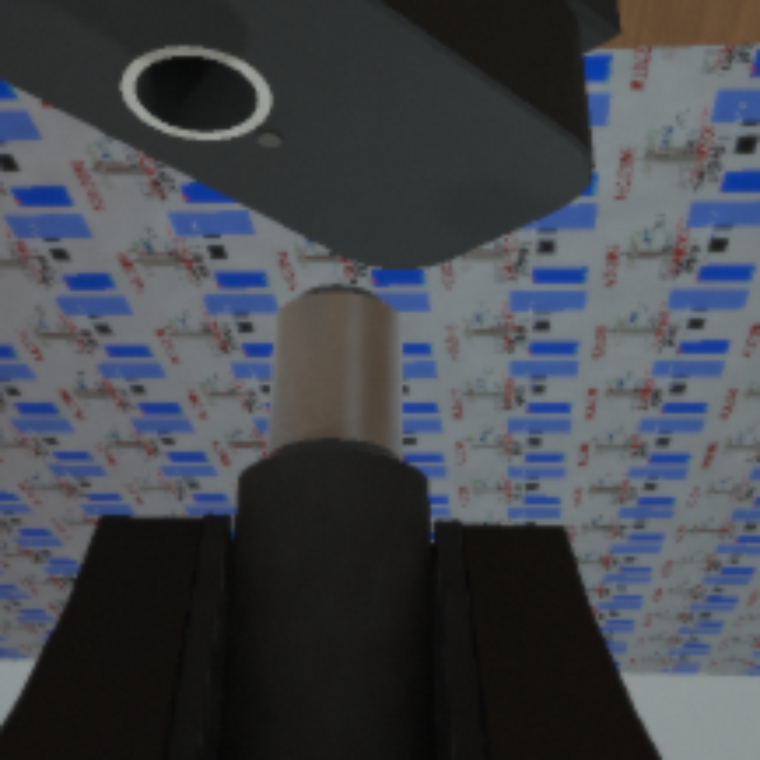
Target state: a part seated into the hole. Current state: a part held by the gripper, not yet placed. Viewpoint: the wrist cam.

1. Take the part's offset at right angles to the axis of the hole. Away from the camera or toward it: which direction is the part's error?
Away from the camera.

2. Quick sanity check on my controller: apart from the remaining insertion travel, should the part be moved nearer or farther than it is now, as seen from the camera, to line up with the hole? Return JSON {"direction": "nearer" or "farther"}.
{"direction": "nearer"}

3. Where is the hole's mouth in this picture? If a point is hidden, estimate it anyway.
(196, 95)

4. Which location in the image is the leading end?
(338, 306)

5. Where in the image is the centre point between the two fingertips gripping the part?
(331, 566)

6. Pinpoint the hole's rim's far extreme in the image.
(196, 131)

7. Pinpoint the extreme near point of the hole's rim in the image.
(197, 55)

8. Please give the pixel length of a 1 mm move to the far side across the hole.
7.5

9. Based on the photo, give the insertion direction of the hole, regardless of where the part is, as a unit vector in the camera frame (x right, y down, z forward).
[0.04, -0.80, 0.60]

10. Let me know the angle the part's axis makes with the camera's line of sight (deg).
62

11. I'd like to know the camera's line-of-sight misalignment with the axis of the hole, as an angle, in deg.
52

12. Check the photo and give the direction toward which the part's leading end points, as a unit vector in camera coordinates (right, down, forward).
[0.02, -0.80, 0.60]

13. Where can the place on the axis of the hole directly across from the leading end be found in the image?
(170, 266)

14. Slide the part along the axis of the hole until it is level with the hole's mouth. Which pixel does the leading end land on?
(347, 137)
